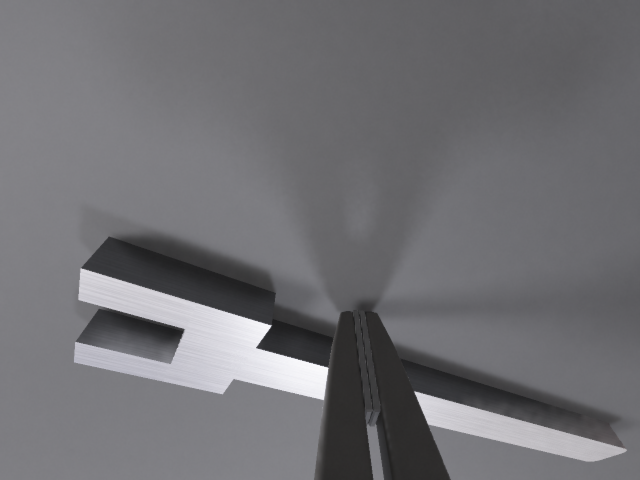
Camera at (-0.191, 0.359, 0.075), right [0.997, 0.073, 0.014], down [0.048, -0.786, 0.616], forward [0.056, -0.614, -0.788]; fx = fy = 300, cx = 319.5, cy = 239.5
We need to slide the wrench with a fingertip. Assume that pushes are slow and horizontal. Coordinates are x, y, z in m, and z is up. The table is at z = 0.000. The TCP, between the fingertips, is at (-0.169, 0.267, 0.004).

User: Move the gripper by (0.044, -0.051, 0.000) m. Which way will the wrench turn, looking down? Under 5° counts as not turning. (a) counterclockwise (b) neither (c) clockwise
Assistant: b
